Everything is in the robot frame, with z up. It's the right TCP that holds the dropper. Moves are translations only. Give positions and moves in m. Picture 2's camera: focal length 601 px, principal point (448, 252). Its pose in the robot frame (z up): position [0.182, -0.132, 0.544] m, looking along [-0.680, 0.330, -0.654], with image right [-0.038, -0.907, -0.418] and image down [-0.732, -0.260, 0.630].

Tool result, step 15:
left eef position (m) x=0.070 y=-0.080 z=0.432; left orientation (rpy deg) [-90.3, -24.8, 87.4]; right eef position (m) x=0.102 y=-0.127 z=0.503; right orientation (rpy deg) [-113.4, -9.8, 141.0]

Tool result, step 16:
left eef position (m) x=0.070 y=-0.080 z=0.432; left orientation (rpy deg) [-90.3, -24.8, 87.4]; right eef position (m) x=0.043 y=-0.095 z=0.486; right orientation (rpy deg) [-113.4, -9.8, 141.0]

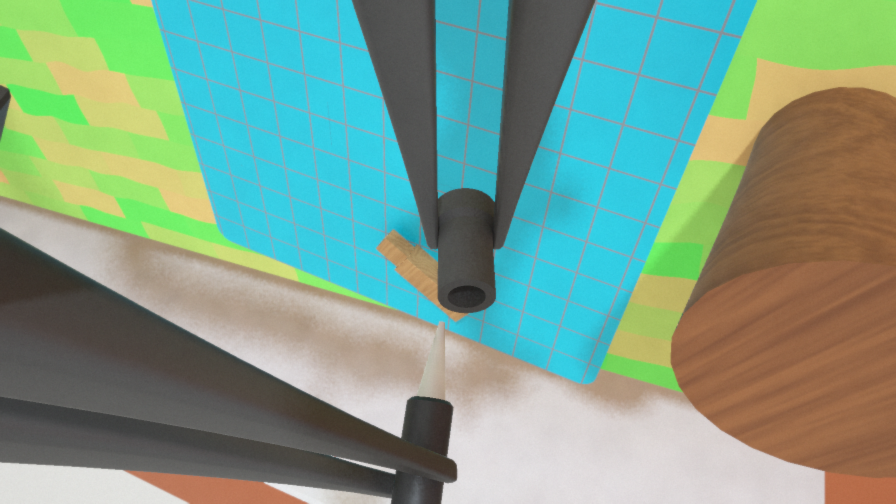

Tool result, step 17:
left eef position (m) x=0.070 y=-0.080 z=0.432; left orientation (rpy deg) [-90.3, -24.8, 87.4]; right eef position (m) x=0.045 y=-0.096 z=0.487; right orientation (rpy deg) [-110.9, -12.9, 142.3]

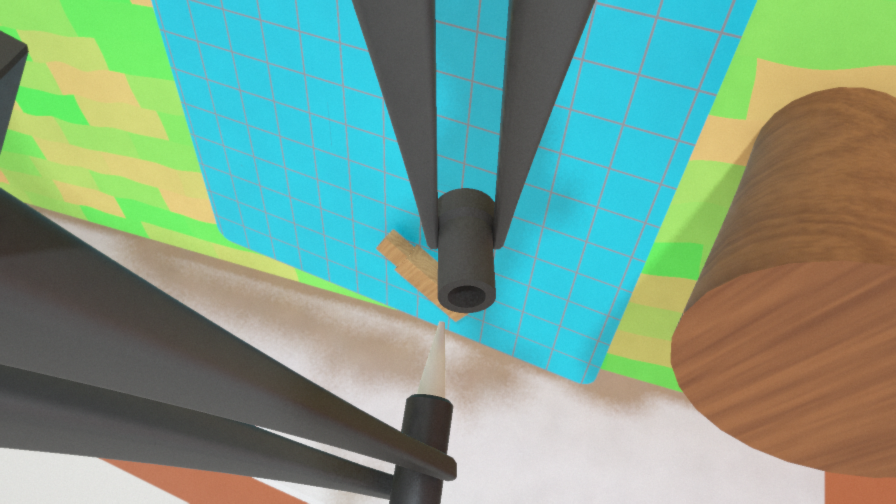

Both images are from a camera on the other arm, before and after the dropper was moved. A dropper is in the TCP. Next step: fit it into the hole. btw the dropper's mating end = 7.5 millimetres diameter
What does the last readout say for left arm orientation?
[-90.3, -24.8, 87.4]
